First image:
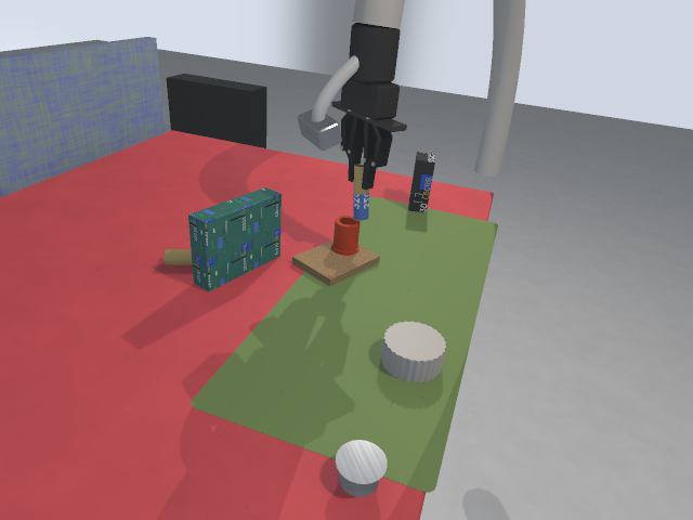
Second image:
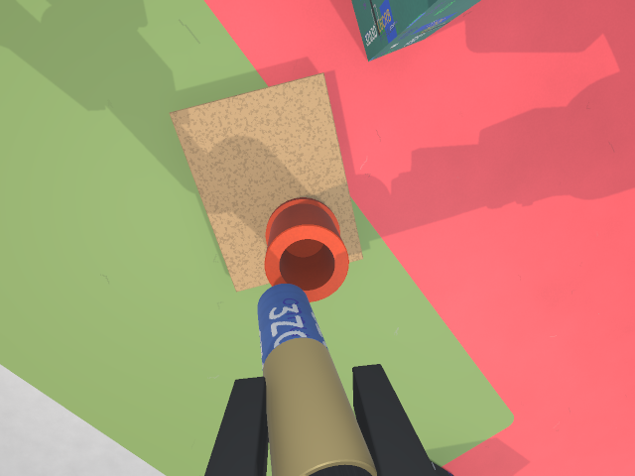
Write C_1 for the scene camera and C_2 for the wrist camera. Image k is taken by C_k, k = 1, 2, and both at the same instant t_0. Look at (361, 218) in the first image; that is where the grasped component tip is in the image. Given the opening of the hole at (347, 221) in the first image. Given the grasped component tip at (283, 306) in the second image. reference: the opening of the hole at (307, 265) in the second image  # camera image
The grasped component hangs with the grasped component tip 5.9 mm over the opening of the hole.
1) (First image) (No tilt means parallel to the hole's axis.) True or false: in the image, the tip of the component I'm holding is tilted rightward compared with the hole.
True
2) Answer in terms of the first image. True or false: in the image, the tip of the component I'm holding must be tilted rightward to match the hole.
False
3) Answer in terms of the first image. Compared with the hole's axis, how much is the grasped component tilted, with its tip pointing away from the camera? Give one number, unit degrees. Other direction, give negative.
-6
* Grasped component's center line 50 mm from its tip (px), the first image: (361, 177)
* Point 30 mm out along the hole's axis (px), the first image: (349, 198)
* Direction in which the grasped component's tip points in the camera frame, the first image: [0.00, 0.92, 0.40]
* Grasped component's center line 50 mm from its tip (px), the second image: (312, 426)
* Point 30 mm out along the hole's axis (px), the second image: (313, 309)
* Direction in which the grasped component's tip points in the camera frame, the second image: [-0.22, -0.31, 0.93]
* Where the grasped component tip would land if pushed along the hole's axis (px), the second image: (283, 298)
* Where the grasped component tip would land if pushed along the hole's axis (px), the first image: (360, 222)
